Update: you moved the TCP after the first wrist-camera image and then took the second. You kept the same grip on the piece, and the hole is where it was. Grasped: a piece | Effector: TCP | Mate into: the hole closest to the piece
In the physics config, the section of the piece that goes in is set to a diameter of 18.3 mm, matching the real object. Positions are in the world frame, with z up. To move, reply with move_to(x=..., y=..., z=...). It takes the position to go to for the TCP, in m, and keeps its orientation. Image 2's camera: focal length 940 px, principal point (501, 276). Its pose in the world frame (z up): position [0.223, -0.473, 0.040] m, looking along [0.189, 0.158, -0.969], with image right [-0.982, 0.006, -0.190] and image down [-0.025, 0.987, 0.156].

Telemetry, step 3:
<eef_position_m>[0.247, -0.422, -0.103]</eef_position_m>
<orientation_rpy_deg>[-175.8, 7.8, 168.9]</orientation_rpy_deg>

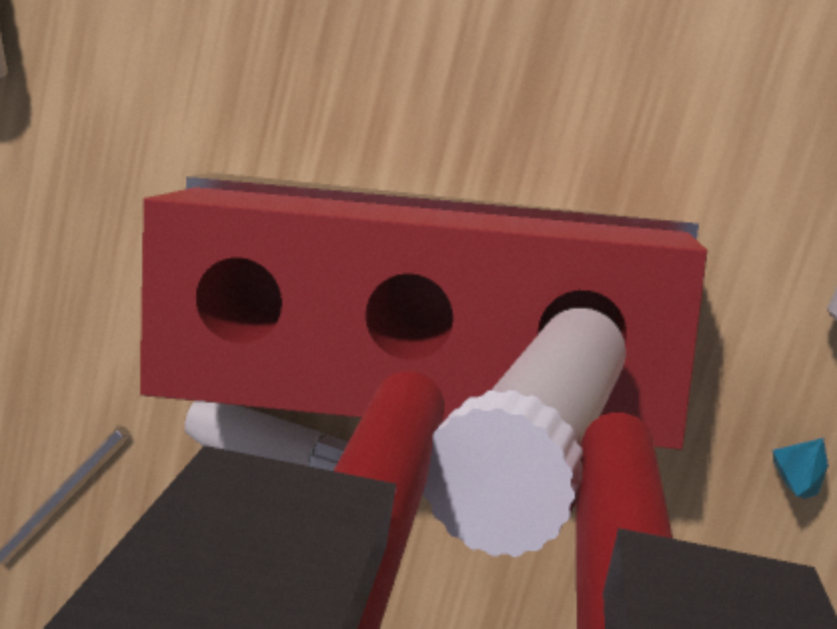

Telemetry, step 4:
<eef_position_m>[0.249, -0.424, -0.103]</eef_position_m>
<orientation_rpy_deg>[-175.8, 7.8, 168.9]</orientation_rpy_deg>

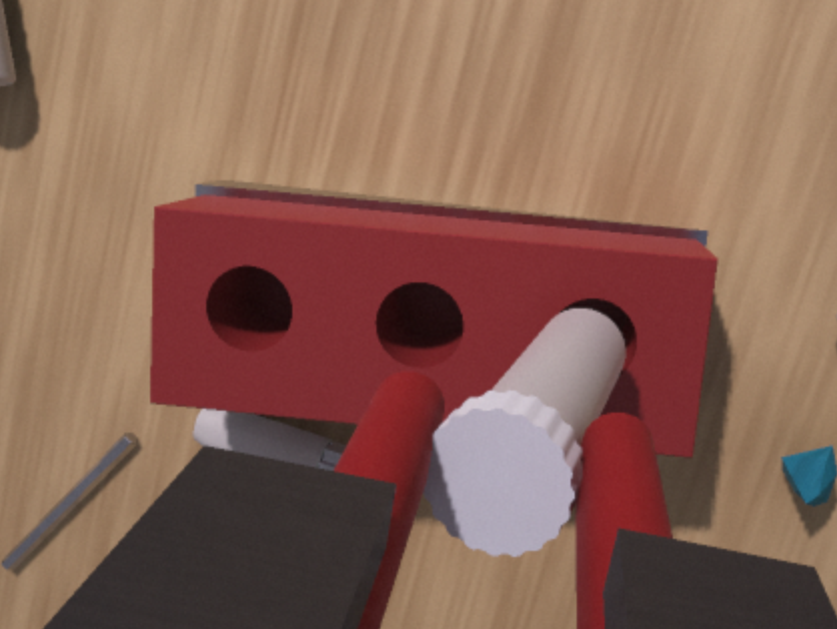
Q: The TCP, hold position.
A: move_to(x=0.249, y=-0.424, z=-0.103)

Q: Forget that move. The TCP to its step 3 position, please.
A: move_to(x=0.247, y=-0.422, z=-0.103)
